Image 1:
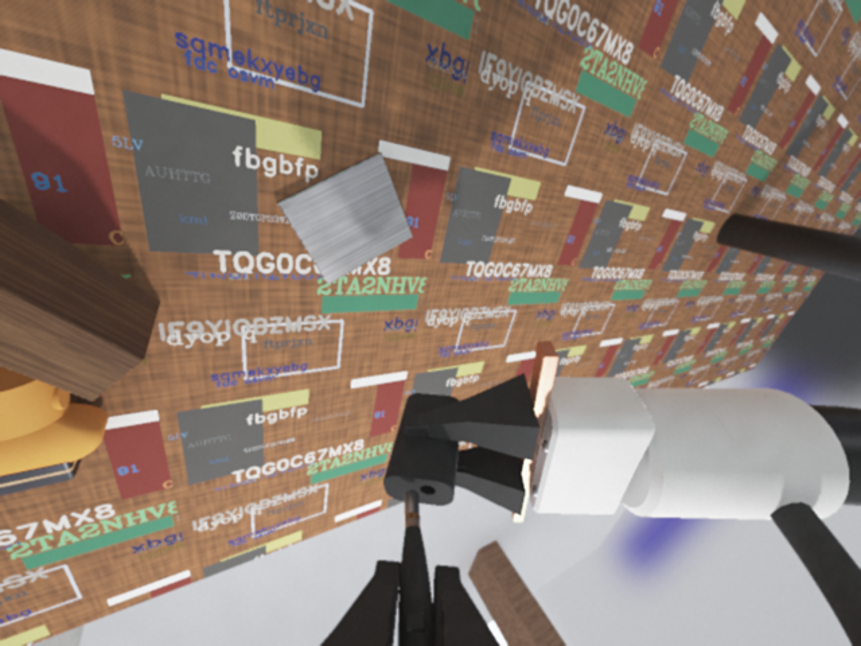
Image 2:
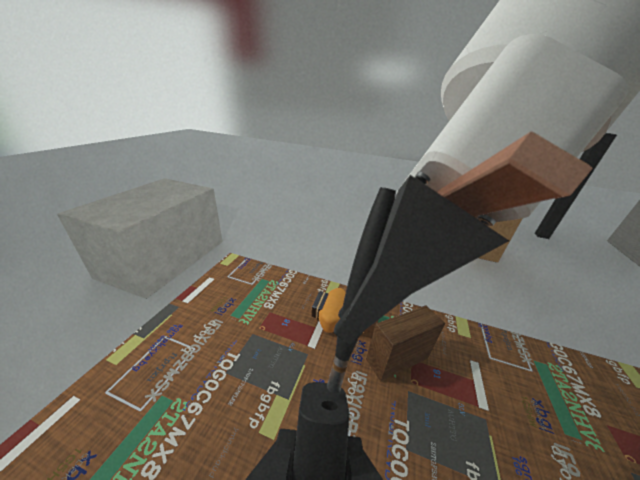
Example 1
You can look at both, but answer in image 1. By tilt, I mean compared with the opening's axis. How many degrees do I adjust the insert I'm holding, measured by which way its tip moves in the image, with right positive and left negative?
12°
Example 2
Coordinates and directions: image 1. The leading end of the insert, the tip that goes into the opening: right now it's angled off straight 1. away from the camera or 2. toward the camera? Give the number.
1
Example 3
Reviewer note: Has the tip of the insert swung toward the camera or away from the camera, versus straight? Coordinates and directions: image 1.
The tip has swung 11° away from the camera.
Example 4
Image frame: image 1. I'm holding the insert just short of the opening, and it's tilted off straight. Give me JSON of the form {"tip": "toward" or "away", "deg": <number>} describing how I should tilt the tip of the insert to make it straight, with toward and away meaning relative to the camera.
{"tip": "toward", "deg": 11}
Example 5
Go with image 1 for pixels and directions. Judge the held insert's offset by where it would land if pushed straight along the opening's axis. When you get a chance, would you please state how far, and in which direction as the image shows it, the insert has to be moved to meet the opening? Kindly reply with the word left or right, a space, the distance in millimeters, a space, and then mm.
right 6.4 mm
